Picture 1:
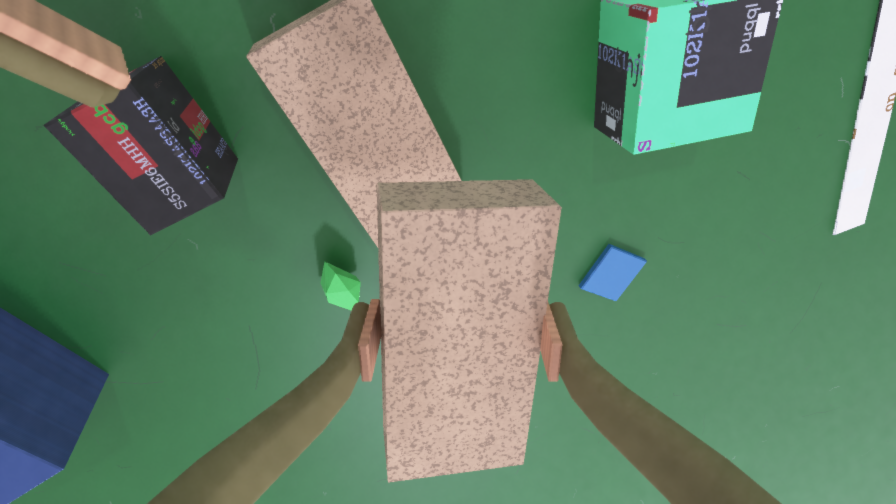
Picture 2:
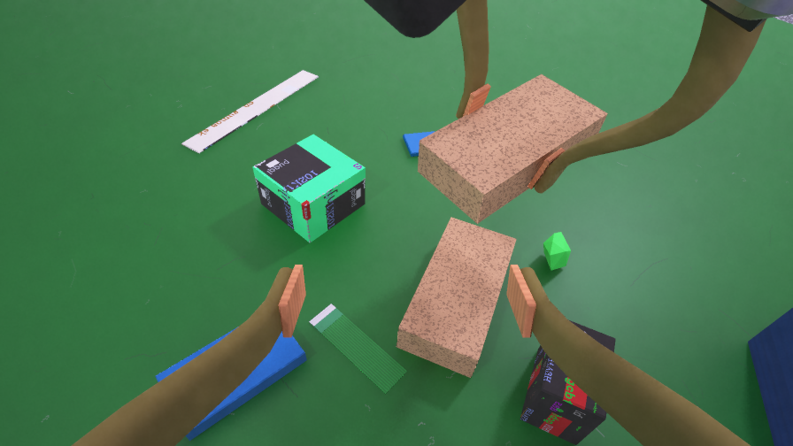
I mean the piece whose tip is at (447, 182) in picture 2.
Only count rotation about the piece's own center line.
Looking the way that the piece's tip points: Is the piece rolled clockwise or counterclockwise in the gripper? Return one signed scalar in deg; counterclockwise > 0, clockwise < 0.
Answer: -11
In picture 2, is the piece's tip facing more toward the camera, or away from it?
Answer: Toward
